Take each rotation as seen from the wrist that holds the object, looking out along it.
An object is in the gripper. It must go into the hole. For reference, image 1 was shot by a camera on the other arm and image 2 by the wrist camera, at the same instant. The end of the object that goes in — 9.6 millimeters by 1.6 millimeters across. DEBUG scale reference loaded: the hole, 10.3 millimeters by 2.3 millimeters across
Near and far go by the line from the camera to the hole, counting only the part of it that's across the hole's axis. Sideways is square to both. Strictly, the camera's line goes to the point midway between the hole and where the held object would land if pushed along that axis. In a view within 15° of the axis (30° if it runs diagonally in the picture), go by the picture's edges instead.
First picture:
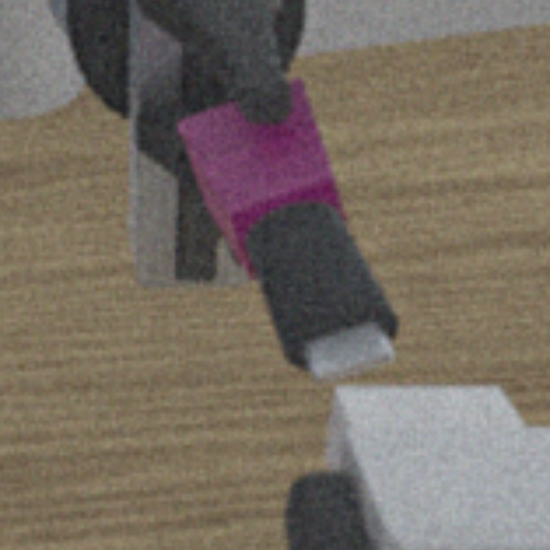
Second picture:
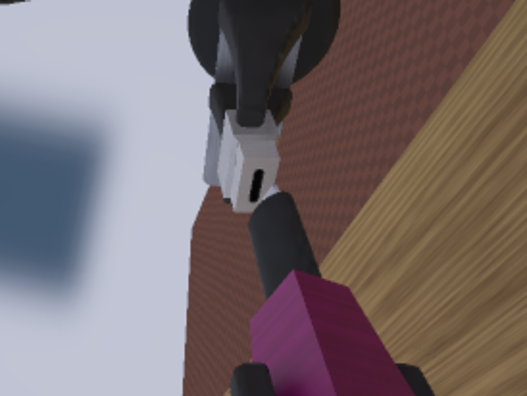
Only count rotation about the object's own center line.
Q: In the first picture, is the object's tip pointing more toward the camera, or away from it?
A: toward
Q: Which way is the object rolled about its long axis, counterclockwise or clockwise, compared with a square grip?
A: clockwise
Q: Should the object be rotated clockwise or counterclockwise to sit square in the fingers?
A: counterclockwise
